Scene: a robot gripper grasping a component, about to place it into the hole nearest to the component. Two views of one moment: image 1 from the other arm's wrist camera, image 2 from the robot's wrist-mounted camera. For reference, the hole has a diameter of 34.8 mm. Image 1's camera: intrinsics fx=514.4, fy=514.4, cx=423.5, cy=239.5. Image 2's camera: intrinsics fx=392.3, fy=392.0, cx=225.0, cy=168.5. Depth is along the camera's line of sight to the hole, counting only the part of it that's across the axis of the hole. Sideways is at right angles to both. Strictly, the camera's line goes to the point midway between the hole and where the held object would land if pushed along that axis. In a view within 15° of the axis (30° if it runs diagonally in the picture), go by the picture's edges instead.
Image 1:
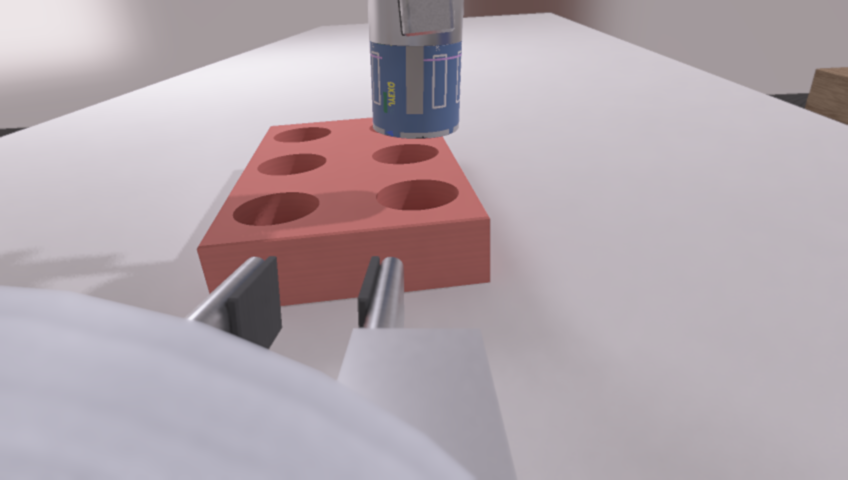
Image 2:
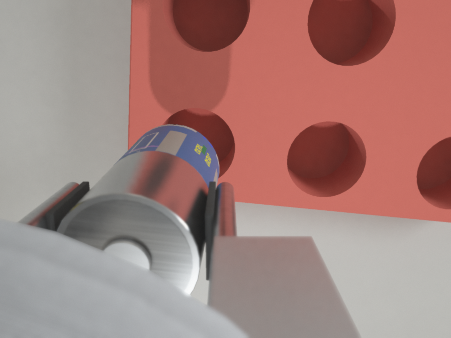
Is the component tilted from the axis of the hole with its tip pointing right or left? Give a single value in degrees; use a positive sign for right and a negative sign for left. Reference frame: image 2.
1
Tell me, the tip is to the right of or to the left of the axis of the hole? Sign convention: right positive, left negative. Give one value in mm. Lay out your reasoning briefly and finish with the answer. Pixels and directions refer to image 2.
Tip at [174, 167], hole at [195, 147]
Gap along the axis ≈ 29.5 mm
Pushed straight in, it lands at [184, 148]
Its miss has a component of 9.9 px left
Scale that way ≈ 2.29 px/mm
Offset = 9.9 / 2.29 = 4.3 mm
Answer: -4.3
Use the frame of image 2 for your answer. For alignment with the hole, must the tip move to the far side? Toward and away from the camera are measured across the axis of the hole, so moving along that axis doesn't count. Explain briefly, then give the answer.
Image 2: tip at [174, 167], hole at [195, 147]
Image 1: tip at [416, 126], hole at [417, 193]
Let g be the gap along the axis, d the offset away from image 2's camera, and s the offset to the right in image 2
s ≈ -4.4 mm
In image 2 it looks 9.6 mm out along the axis: 0.26 g + 0.97 d + 0.05 s = 9.6
In image 1 it looks 25.6 mm out along the axis: 0.93 g - 0.09 d + 0.36 s = 25.6
Solving: g = 29.4 mm, d = 2.2 mm
Answer: No
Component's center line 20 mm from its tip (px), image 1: [415, 73]
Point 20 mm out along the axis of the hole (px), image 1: [414, 147]
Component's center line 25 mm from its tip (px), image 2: [160, 195]
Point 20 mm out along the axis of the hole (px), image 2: [190, 159]
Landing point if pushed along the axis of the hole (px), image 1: [420, 198]
